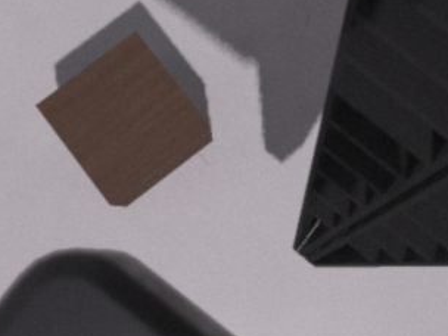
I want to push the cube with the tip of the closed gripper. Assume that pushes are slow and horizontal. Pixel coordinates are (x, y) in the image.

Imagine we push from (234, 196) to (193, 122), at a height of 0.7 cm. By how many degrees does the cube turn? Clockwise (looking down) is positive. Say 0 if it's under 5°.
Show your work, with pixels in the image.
In the image, it goes mostly up.
The center of mass is at (130, 124). Projected to the push's height, it's at (135, 129).
The push's line passes right of the center of mass.
Pushing up, right of the center of mass, turns it counterclockwise.
Answer: -35
